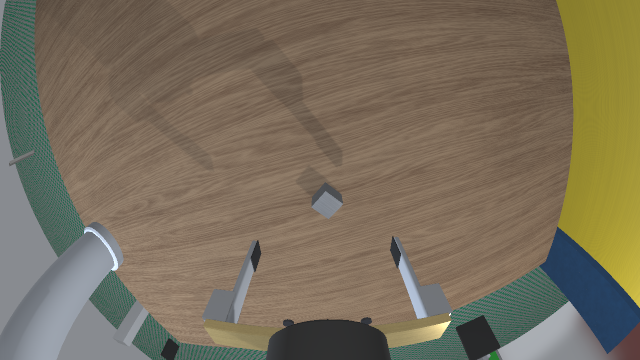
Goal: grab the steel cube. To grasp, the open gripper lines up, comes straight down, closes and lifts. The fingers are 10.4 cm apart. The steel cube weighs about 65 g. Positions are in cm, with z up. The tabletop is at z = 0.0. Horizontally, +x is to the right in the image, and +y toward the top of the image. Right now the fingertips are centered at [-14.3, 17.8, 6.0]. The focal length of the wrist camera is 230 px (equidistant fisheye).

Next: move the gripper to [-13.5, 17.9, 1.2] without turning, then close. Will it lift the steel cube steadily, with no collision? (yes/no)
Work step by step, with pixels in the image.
Open fingertips: [278, 215] and [386, 212]
Their height above the table: 1.2 cm
Way in: clear.
The fingers overlap it by 0.8 cm from their tips.
They meet a corner or a slope.
That's too steep for friction to hold.
Answer: no

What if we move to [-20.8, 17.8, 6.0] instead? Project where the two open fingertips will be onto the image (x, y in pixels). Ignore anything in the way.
[190, 240] and [308, 245]

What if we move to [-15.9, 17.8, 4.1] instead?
[246, 232] and [367, 231]

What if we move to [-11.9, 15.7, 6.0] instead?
[291, 266] and [412, 260]

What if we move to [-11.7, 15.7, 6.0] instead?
[293, 267] and [414, 260]

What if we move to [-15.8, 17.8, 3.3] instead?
[250, 227] and [366, 225]

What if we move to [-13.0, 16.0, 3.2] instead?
[282, 244] and [393, 240]

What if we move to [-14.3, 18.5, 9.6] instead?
[246, 272] and [406, 267]
